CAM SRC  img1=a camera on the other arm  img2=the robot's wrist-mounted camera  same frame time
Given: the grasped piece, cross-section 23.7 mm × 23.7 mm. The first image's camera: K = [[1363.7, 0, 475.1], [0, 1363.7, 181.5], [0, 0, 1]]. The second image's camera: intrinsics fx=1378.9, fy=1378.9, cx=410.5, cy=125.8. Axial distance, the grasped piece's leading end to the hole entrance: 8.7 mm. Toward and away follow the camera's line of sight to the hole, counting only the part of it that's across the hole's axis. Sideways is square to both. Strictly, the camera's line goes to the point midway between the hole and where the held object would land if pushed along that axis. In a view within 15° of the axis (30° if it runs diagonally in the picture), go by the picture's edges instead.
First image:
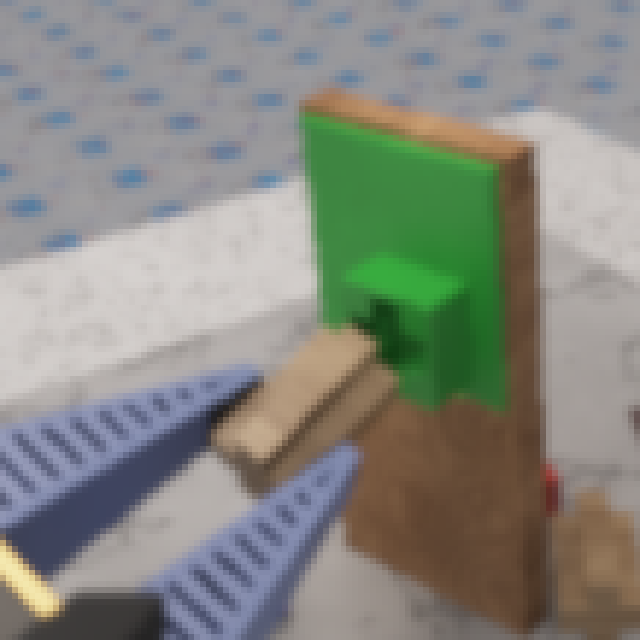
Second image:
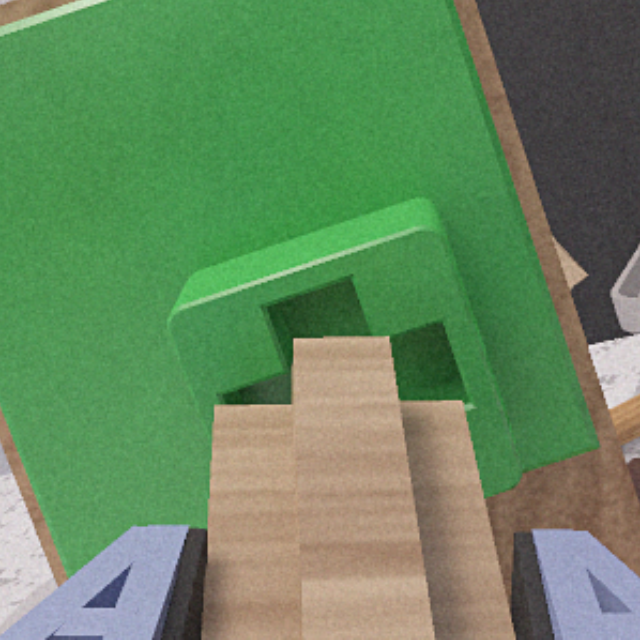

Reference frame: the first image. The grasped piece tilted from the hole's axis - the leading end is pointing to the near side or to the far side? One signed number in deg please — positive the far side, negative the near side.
-11.6
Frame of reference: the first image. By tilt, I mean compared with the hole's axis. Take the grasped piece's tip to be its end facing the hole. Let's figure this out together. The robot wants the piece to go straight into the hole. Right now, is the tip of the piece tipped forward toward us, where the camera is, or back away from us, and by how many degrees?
Forward toward us, 11.6 degrees.
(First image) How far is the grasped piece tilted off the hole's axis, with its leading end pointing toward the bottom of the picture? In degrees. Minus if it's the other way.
-11.4
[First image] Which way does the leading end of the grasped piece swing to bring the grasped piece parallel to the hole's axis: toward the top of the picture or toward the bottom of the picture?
down
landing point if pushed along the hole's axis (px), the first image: (384, 346)
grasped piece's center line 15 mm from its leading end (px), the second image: (347, 546)
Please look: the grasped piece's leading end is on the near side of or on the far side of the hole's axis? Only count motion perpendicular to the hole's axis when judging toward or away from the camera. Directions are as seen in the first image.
far side
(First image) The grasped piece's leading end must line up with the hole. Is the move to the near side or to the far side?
near side
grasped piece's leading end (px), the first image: (360, 361)
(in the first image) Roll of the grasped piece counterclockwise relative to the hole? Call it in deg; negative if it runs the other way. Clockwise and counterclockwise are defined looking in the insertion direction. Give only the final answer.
-19.9
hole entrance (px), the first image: (387, 344)
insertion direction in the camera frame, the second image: [-0.03, -0.14, 0.99]
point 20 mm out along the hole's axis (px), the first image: (331, 381)
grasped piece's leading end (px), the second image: (338, 441)
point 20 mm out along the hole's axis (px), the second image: (342, 476)
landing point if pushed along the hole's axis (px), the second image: (340, 410)
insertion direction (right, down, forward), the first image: [0.61, -0.35, 0.71]
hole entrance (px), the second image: (346, 400)
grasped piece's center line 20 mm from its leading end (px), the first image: (306, 417)
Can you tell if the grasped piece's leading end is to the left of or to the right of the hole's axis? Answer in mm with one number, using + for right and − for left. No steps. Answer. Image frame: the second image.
-1
